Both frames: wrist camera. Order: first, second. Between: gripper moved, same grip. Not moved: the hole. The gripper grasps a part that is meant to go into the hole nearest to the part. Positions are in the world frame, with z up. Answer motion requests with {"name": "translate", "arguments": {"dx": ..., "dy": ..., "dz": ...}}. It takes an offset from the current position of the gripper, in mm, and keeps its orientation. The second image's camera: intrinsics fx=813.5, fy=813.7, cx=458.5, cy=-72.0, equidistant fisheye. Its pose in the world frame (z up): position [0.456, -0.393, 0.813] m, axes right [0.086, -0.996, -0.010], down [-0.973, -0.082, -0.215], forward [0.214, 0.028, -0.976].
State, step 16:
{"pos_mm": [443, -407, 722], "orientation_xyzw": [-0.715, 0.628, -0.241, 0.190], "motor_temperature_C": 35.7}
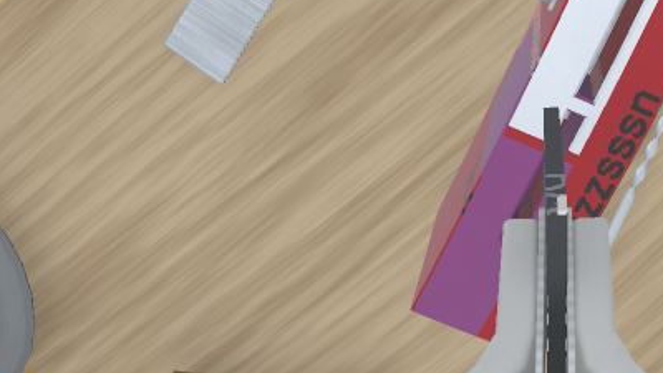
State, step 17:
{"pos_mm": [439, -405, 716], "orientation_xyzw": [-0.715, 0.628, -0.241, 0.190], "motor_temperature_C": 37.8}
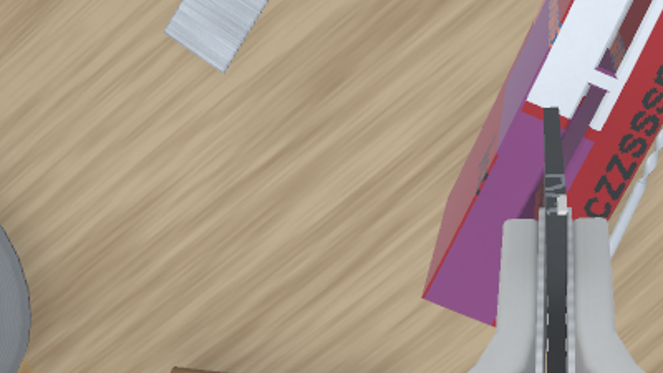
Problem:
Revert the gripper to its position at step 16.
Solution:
{"name": "translate", "arguments": {"dx": 4, "dy": -2, "dz": 6}}
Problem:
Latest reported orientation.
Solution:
[-0.715, 0.628, -0.241, 0.190]
